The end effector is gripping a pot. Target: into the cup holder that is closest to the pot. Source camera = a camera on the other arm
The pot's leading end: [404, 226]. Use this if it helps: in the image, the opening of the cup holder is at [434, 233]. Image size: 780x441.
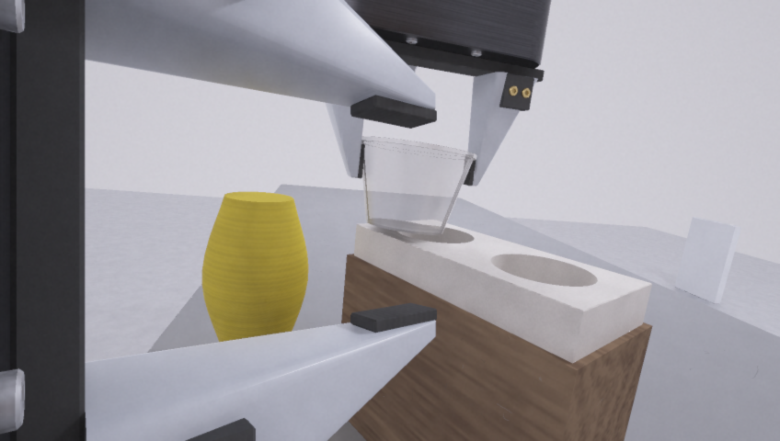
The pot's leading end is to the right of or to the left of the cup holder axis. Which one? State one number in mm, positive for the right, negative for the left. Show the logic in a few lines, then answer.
Lower end at [404, 226], cup holder at [434, 233]
Gap along the axis ≈ 3.7 mm
Pushed straight in, it lands at [403, 233]
Its miss has a component of 31.0 px to the left
Scale that way ≈ 1.77 px/mm
Offset = 31.0 / 1.77 = 17.5 mm
Final answer: -17.5

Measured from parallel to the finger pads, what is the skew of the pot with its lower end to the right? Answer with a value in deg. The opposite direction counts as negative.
-4

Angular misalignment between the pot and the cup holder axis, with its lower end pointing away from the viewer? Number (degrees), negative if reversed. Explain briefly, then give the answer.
If it were straight, the pot would be seen about 78° from end-on
It's seen about 83° from end-on
Its tail end leans 83 - 78 = 5° away from the viewer, so its lower end points toward the viewer
Final answer: -5

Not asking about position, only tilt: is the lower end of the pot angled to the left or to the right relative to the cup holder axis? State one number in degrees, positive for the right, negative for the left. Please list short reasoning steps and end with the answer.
Lower end at [404, 226]
30 mm back along its center line: [412, 172]
If it were straight, that would be at [410, 172]
The difference has a component of 2.6 px to the right
At about 1.85 px/mm, that's 2.6 / 1.85 = 1.4 mm
Its tail end leans asin(1.4 / 30) = 3° that way, so its lower end points to the left
Final answer: -3
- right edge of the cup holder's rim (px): [474, 237]
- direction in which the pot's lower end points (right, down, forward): [-0.15, 0.98, 0.12]
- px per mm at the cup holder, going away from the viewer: 0.4
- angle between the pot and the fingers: 5 degrees
